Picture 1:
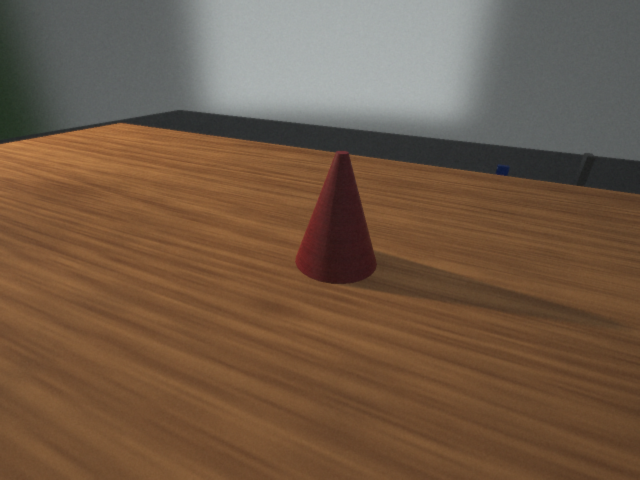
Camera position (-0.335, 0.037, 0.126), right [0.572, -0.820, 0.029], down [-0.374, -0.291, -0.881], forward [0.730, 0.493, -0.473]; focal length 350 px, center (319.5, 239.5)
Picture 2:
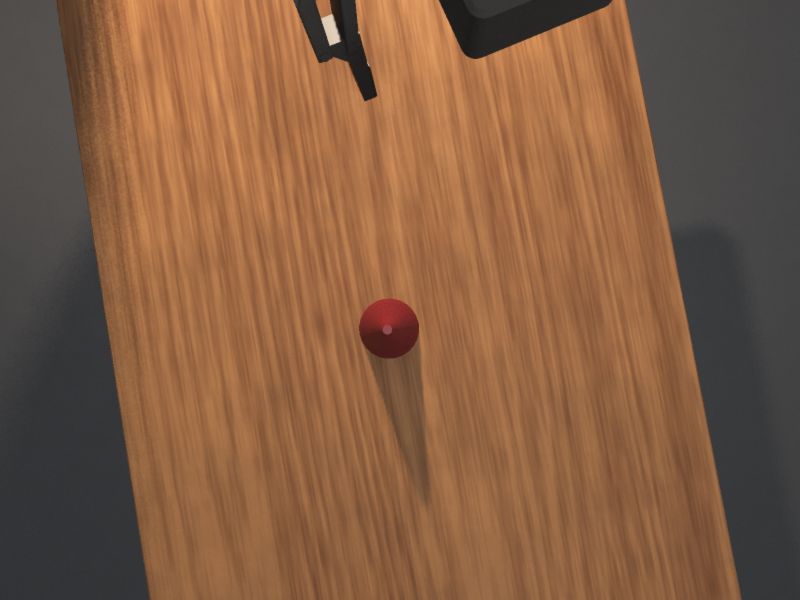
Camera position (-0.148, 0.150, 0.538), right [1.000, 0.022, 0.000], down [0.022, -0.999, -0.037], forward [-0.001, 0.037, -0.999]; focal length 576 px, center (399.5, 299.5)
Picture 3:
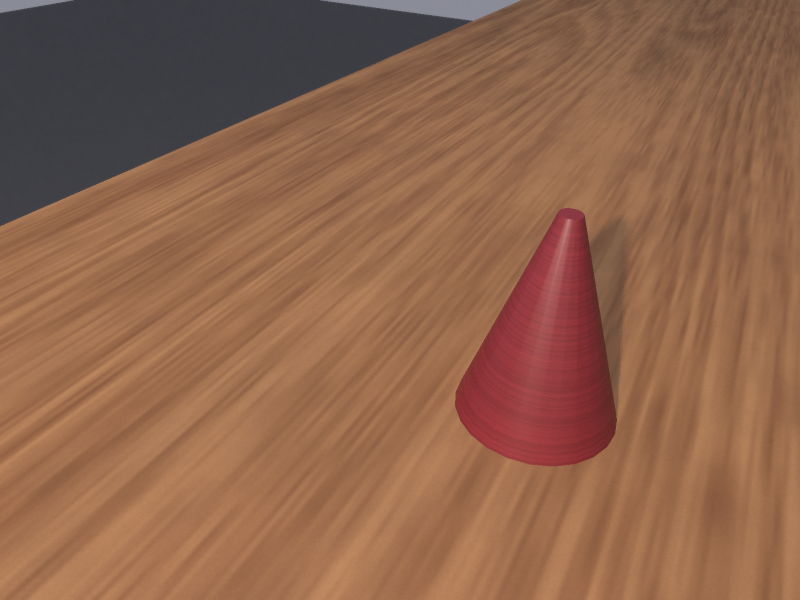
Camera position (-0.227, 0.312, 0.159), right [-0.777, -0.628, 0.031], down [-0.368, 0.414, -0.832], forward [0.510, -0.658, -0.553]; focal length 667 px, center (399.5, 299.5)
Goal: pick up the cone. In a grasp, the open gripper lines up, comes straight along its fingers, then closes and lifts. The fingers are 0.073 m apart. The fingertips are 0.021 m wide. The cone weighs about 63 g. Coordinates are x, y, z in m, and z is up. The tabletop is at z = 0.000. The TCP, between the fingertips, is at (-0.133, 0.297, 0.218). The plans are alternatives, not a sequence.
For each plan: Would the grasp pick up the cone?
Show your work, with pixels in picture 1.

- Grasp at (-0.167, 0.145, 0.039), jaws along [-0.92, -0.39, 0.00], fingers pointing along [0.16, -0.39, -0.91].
Open fingertips: (316, 239) and (338, 192)
Their height above the table: 0.039 m
Way in: clear.
The fingers overlap it by 0.025 m from their tips.
Width at the pads: 0.029 m
Once gripped, the pads press on it about 20° from head-on.
Weight: about 63 g
Center of mass: (337, 232)
The pads can hold that.
Answer: Yes

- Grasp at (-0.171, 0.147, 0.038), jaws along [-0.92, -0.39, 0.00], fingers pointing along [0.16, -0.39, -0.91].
Open fingertips: (307, 241) and (332, 193)
Their height above the table: 0.038 m
Way in: clear.
The fingers overlap it by 0.021 m from their tips.
Width at the pads: 0.027 m
Once gripped, the pads press on it about 20° from head-on.
Weight: about 63 g
Center of mass: (337, 232)
The pads can hold that.
Answer: Yes

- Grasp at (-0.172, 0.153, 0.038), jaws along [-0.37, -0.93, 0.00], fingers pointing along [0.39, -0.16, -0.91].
Open fingertips: (285, 194) and (349, 236)
Their height above the table: 0.038 m
Way in: clear.
The fingers overlap it by 0.009 m from their tips.
They meet a corner or a slope.
That's too steep for friction to hold.
Answer: No

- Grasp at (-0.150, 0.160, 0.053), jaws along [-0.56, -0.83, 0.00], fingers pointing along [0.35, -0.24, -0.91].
Open fingertips: (306, 163) and (347, 198)
Their height above the table: 0.053 m
Way in: clear.
The fingers overlap it by 0.020 m from their tips.
Width at the pads: 0.019 m
Once gripped, the pads press on it about 20° from head-on.
Weight: about 63 g
Center of mass: (337, 232)
The pads can hold that.
Answer: Yes

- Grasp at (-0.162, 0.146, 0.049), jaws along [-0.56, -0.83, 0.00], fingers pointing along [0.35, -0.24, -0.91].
Open fingertips: (312, 175) and (359, 217)
Their height above the table: 0.049 m
Way in: clear.
The fingers overlap it by 0.021 m from their tips.
Width at the pads: 0.022 m
Once gripped, the pads press on it about 20° from head-on.
Weight: about 63 g
Center of mass: (337, 232)
The pads can hold that.
Answer: Yes
